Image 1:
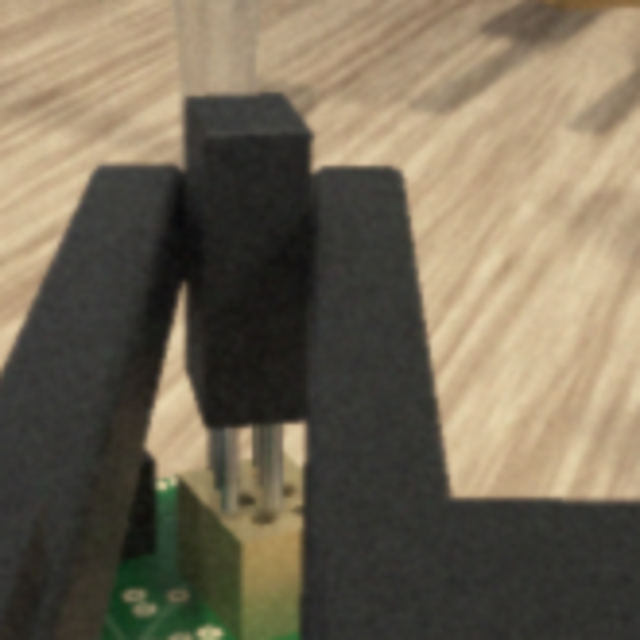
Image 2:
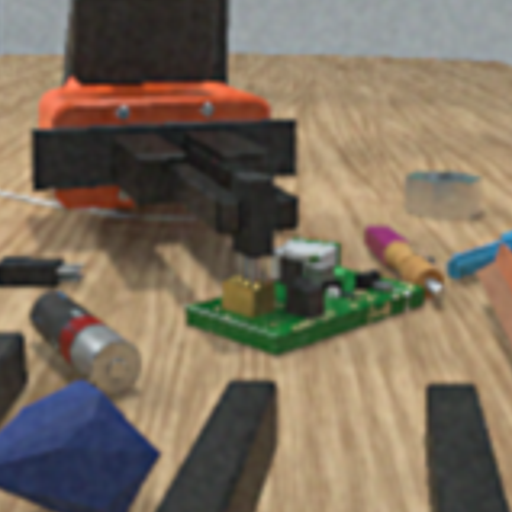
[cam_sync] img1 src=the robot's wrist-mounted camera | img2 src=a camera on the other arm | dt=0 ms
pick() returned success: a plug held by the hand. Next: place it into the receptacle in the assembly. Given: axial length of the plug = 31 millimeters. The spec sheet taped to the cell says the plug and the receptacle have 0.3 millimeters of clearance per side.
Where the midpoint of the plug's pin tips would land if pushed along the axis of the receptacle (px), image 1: (244, 496)
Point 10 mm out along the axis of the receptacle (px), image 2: (248, 248)
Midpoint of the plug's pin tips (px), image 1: (245, 485)
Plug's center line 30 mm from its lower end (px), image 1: (246, 118)
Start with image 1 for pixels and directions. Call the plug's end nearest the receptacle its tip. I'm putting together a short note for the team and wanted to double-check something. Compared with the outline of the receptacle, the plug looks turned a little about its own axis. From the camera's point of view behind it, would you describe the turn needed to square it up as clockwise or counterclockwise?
Counterclockwise
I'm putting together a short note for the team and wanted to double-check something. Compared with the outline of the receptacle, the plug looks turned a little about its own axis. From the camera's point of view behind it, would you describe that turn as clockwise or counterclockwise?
Clockwise
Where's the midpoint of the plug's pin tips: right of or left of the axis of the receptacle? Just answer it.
Left
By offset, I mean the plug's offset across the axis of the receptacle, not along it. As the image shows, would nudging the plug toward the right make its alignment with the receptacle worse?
No
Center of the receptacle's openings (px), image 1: (264, 494)
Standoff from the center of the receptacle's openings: 0.9 mm
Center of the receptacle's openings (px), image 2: (248, 281)
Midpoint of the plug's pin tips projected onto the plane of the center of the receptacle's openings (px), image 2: (253, 281)
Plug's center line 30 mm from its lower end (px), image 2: (253, 177)
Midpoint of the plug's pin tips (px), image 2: (253, 278)
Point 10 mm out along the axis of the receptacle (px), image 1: (264, 376)
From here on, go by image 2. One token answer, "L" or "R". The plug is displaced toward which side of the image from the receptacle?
R
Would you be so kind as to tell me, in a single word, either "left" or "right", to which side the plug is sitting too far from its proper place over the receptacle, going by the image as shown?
right
